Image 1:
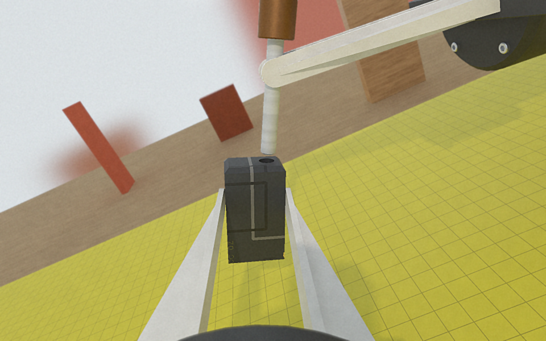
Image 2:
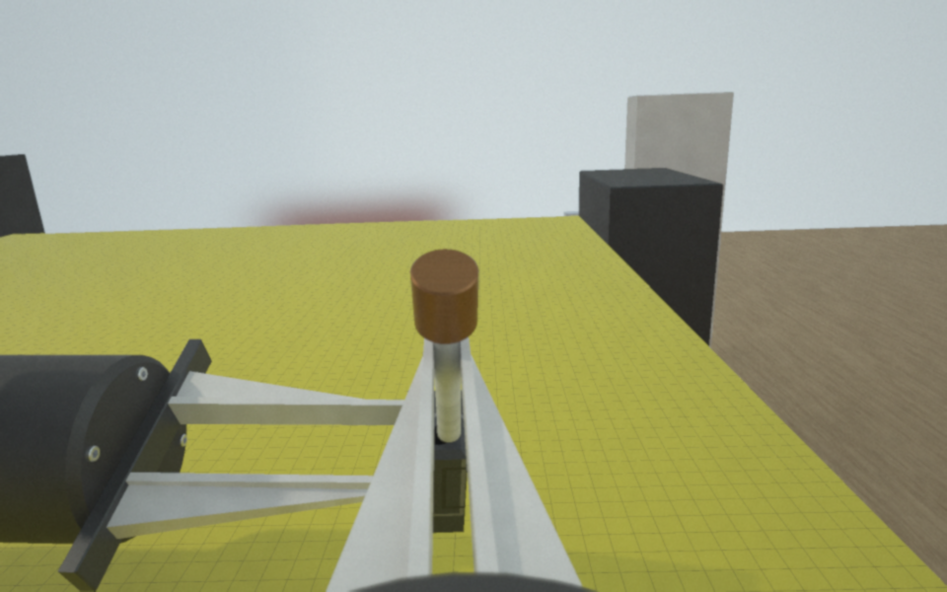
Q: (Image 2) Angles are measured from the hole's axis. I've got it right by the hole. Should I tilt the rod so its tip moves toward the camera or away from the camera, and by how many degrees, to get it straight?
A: Tip toward the camera, 4°

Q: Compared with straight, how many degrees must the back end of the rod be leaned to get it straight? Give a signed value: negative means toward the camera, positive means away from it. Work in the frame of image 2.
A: +4°

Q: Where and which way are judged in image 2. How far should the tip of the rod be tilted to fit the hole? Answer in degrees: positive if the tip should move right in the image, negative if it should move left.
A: -2°

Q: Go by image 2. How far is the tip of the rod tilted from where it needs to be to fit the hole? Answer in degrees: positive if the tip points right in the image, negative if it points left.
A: +2°

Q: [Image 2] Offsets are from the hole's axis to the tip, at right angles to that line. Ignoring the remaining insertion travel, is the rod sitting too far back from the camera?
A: No.

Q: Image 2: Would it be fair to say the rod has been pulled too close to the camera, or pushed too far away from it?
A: pulled

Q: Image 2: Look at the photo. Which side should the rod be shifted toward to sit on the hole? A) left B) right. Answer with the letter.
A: A
